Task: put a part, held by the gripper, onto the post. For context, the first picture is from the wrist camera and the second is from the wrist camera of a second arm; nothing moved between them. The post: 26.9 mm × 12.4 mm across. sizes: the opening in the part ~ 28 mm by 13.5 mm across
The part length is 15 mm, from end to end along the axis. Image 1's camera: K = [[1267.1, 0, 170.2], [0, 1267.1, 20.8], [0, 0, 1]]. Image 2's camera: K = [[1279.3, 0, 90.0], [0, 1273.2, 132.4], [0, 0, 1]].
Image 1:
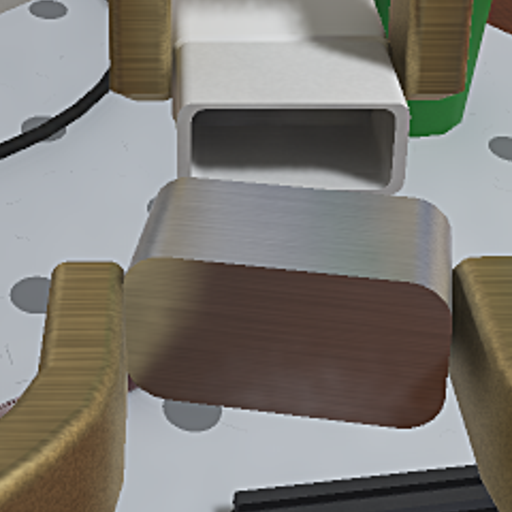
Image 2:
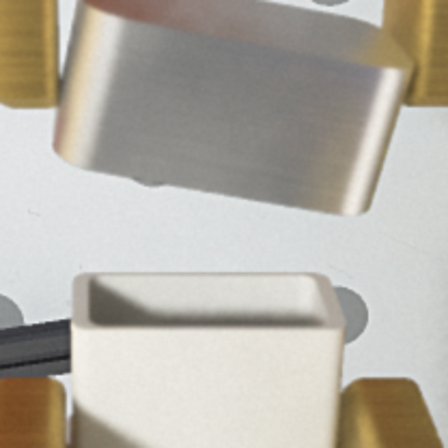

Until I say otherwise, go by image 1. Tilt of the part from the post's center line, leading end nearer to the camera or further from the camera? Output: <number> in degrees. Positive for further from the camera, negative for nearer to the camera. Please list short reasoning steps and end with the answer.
Leading end at (298, 254)
10 mm back along its center line: (288, 310)
If it were straight, that would be at (307, 311)
The difference has a component of 3.2 px nearer to the camera
At about 7.96 px/mm, that's 3.2 / 7.96 = 0.4 mm
Its rear end leans asin(0.4 / 10) = 2° that way, so its leading end points further from the camera
Answer: +2
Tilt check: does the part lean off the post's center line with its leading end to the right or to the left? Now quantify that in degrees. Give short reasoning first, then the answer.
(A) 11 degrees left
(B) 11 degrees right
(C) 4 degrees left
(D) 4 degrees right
Leading end at (298, 254)
10 mm back along its center line: (288, 310)
If it were straight, that would be at (307, 311)
The difference has a component of 18.8 px to the left
At about 9.79 px/mm, that's 18.8 / 9.79 = 1.9 mm
Its rear end leans asin(1.9 / 10) = 11° that way, so its leading end points to the right
Answer: B
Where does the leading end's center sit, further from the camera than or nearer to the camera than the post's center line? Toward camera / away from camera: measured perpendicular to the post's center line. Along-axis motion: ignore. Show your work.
Image 1: leading end at (298, 254), post at (292, 150)
Image 2: leading end at (207, 160), post at (205, 299)
Let g be the gap along the axis, d the offset away from image 1's camera, and s the offset to the right in image 1
s ≈ -1.3 mm
In image 1 it looks 11.3 mm out along the axis: 0.51 g + 0.86 d + 0.01 s = 11.3
In image 2 it looks 14.2 mm out along the axis: 0.88 g + 0.45 d - 0.13 s = 14.2
Solving: g = 13.2 mm, d = 5.3 mm
Answer: Further
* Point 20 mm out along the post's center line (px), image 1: (310, 248)
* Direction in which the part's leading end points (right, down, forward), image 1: [0.19, -0.40, 0.90]
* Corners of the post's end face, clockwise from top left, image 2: (72, 272), (327, 272), (349, 330), (71, 330)
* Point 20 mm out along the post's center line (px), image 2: (211, 115)
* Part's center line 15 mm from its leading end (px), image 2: (242, 21)
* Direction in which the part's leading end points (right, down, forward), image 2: [-0.20, 0.92, 0.35]
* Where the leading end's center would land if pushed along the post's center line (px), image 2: (203, 274)
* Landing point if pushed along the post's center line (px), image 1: (288, 190)
